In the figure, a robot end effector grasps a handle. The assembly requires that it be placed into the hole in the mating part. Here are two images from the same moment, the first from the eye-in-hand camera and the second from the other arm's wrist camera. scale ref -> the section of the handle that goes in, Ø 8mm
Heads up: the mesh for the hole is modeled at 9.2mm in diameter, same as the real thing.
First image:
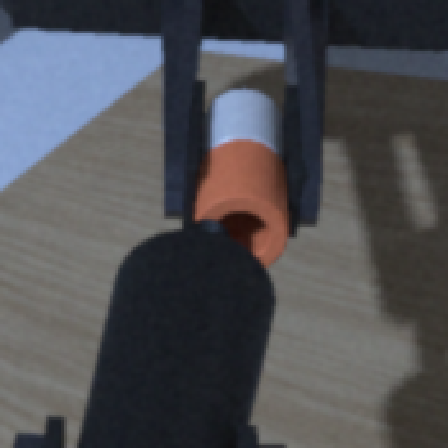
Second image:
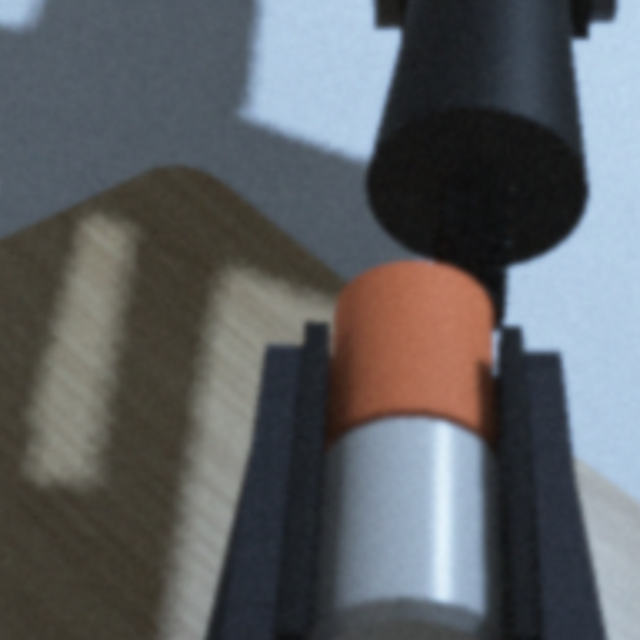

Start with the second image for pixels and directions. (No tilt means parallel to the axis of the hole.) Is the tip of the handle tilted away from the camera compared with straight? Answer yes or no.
yes
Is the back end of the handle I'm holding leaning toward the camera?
Yes.
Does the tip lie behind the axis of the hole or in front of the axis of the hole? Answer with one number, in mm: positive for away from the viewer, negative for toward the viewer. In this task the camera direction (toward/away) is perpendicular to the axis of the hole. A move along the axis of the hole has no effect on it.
1
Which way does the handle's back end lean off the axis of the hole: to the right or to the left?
Right
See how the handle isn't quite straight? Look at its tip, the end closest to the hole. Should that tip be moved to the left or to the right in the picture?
Right
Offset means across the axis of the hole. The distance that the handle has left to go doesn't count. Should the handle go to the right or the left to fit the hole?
It should go to the left.
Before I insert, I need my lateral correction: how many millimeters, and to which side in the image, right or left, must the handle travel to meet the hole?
5 mm, left
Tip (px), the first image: (207, 238)
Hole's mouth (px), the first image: (240, 236)
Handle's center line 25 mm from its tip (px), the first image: (188, 325)
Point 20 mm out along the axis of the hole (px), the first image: (238, 310)
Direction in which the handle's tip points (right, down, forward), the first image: [0.19, -0.35, 0.92]
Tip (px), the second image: (467, 315)
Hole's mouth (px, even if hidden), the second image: (412, 314)
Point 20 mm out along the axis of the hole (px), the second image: (414, 185)
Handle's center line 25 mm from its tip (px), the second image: (479, 151)
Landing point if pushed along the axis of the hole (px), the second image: (467, 319)
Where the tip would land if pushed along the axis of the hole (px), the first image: (207, 236)
